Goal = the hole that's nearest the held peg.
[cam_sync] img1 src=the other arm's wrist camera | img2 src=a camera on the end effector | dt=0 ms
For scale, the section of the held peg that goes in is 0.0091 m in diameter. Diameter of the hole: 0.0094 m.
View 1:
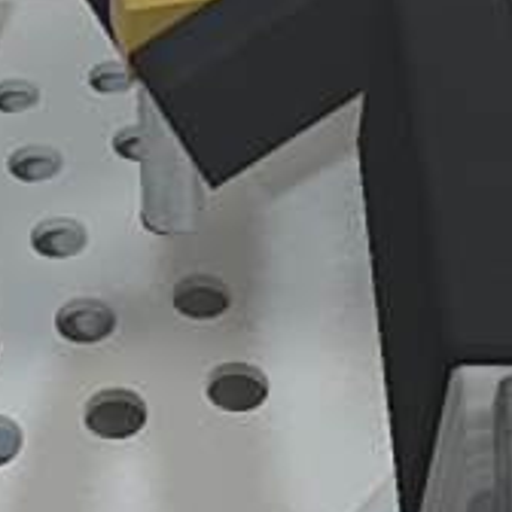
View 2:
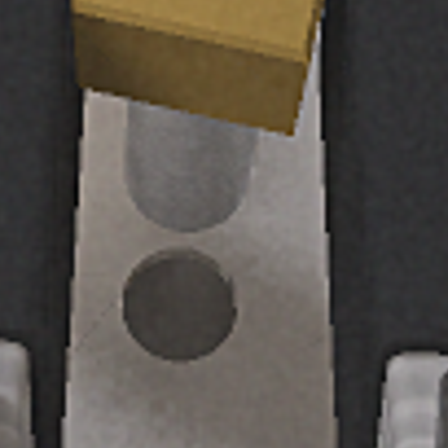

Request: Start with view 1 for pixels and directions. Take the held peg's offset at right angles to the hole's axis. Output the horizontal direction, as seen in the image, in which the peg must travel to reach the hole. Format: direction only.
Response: right
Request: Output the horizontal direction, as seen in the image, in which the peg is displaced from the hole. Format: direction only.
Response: left
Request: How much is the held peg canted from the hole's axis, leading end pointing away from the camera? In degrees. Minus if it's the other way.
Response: -1
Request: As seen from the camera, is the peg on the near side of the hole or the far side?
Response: near
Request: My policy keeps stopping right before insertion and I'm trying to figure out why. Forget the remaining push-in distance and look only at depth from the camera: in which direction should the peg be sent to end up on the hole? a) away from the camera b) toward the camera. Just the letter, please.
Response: a
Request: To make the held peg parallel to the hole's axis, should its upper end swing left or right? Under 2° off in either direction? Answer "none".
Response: none
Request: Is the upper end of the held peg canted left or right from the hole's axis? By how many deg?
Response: Left, 1°
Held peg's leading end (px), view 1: [173, 217]
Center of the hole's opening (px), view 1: [201, 296]
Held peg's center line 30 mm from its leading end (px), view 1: [168, 58]
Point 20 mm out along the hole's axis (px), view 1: [201, 202]
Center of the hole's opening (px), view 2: [179, 304]
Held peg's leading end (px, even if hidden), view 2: [186, 178]
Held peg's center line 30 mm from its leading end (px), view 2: [203, 23]
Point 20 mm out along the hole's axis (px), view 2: [183, 231]
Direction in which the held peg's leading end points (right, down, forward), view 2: [0.00, 0.44, 0.90]
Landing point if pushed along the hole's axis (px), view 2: [182, 249]
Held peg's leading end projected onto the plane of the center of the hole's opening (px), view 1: [174, 304]
